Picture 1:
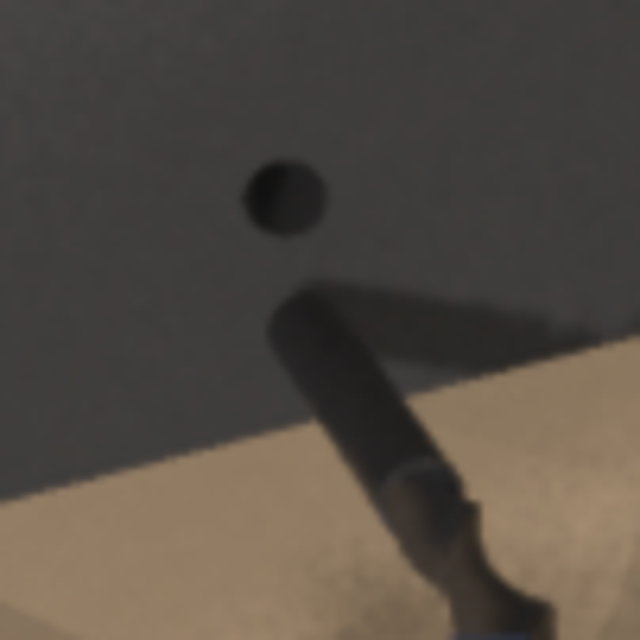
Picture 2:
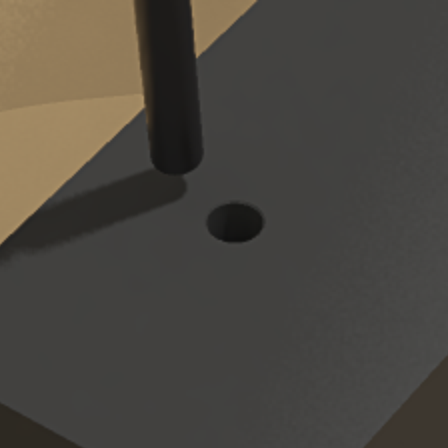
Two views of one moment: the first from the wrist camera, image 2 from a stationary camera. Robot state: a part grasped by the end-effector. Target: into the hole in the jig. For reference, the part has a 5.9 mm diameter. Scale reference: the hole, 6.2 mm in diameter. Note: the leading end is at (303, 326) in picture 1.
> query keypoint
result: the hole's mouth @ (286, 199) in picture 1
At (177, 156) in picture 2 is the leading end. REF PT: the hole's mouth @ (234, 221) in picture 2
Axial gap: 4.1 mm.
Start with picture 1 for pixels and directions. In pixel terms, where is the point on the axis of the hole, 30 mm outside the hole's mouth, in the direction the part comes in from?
(310, 383)
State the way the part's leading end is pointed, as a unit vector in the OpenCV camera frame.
[-0.27, -0.33, 0.91]
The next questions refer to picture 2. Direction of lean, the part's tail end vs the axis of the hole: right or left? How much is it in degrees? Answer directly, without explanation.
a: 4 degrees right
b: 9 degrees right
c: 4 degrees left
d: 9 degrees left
c
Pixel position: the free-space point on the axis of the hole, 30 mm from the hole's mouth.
(241, 8)
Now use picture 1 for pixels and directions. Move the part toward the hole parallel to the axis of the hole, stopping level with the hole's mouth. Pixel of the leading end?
(300, 303)
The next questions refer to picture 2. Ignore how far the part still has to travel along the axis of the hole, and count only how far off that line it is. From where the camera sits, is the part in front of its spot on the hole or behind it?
behind
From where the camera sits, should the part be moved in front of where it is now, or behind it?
in front
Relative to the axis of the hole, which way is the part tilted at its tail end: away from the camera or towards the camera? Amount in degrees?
towards, 11 degrees
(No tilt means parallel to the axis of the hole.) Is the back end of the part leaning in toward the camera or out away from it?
toward
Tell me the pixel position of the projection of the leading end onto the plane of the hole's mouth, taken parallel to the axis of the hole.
(176, 183)
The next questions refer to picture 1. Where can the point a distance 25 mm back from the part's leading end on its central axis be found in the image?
(388, 451)
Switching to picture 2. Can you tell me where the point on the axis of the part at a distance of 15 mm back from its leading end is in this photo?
(169, 72)
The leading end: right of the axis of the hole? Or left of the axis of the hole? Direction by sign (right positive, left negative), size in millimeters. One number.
-6.4
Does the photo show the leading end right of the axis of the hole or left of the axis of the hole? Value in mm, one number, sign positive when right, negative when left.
-6.4
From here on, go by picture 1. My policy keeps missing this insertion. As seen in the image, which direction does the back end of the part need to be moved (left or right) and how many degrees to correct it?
Left, 10 degrees
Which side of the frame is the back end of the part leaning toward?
Right
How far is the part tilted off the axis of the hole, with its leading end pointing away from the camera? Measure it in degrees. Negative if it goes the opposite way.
5
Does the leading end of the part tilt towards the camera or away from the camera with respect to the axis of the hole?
away
